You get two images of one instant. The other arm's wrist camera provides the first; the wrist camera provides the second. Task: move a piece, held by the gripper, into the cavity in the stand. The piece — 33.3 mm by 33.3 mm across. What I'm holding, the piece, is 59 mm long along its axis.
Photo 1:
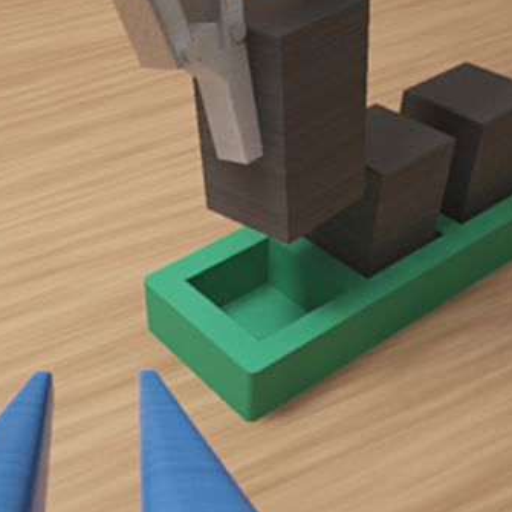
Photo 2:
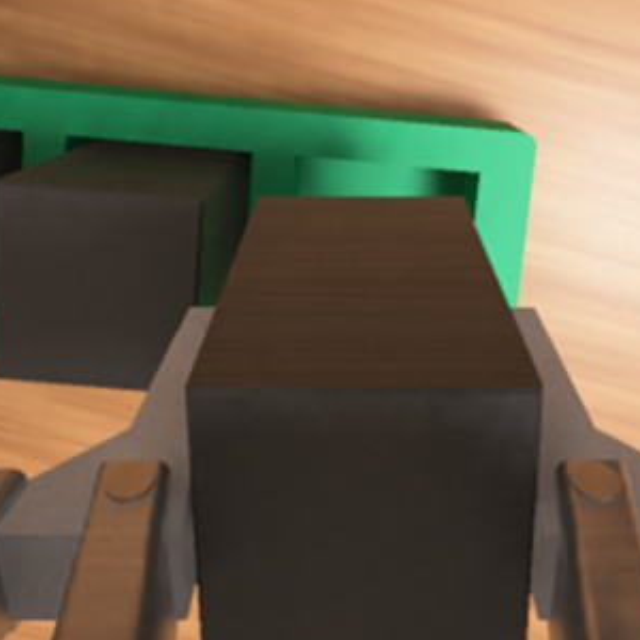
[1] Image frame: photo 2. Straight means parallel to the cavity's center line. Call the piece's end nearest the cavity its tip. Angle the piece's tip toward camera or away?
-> away
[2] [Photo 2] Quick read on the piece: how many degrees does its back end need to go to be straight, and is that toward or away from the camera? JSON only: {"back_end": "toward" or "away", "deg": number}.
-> {"back_end": "toward", "deg": 6}
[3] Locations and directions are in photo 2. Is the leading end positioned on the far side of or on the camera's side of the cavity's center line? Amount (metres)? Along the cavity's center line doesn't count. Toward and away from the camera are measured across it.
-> camera's side, 0.0029 m
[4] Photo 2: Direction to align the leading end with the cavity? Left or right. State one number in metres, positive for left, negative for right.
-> -0.0036
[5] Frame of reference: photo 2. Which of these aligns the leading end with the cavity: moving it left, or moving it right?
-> right
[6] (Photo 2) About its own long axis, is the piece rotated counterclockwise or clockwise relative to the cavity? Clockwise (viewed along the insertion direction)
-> counterclockwise
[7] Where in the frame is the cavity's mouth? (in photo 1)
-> [264, 285]
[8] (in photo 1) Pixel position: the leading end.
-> [283, 204]
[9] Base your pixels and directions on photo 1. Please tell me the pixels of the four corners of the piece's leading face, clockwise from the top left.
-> [209, 210], [280, 168], [360, 197], [288, 245]
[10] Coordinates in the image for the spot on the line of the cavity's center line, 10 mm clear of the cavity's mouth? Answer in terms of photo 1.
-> [266, 261]
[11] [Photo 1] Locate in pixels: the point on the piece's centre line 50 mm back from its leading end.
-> [277, 40]
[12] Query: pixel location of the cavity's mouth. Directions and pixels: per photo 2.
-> [379, 254]
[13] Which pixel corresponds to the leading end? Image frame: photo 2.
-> [360, 289]
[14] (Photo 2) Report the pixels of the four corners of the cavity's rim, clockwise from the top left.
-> [294, 155], [480, 172], [460, 349], [280, 333]
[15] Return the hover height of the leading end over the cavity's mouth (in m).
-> 0.0318 m
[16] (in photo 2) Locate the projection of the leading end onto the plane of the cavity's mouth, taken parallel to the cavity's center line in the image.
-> [361, 241]
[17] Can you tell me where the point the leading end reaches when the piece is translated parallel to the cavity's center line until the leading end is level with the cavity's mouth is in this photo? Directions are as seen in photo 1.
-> [278, 283]
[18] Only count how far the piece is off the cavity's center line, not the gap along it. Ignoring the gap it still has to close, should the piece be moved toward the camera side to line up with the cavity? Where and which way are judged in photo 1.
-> Yes
